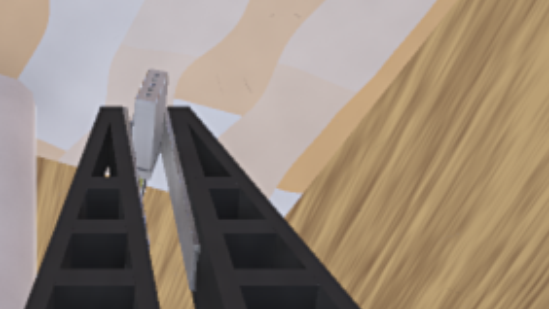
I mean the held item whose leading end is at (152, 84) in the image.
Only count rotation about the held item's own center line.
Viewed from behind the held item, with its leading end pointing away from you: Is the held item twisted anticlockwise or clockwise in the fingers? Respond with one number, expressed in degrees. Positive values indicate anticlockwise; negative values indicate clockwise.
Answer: +20
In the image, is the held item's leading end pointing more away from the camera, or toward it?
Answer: toward
